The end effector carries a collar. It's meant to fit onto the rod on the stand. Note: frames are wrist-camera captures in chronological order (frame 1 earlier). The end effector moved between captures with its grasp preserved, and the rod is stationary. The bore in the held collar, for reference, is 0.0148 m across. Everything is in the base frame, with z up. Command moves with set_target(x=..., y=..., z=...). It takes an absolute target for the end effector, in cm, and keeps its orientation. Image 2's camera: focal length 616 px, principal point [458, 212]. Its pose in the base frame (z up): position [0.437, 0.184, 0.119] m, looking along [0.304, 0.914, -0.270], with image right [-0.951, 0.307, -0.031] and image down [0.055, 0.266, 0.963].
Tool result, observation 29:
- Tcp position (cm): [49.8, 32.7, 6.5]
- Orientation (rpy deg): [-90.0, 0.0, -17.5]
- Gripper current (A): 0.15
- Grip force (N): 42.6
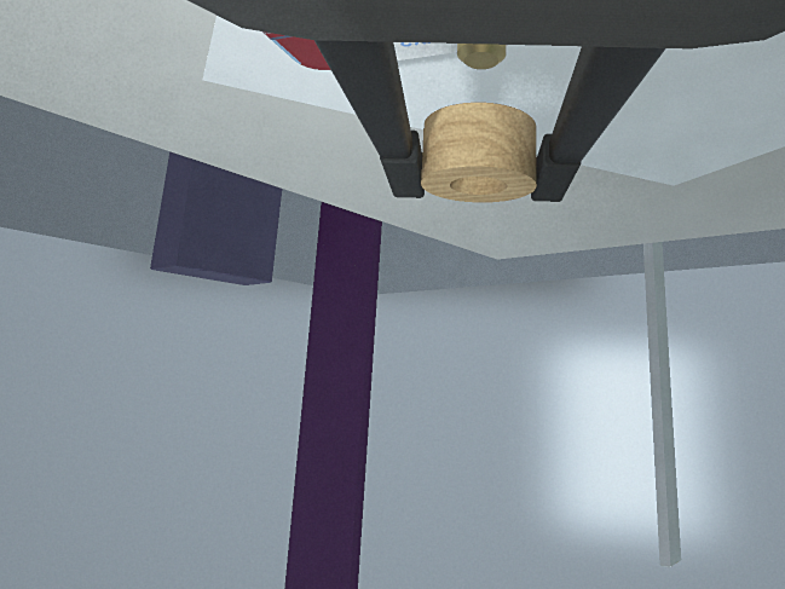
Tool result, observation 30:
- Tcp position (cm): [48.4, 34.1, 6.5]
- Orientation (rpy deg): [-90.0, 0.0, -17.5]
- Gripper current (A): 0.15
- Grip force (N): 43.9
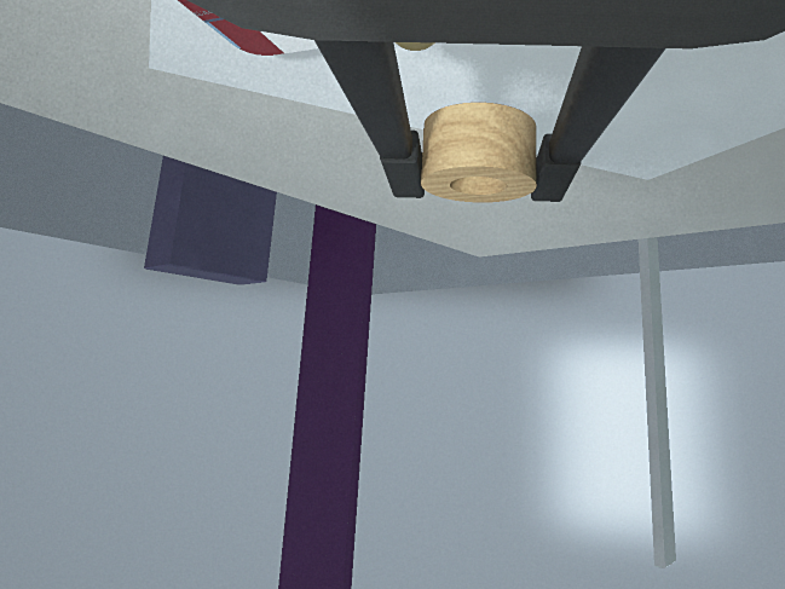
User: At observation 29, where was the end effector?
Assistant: [49.8, 32.7, 6.5]

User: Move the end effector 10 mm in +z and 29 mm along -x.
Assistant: set_target(x=45.5, y=34.1, z=7.5)
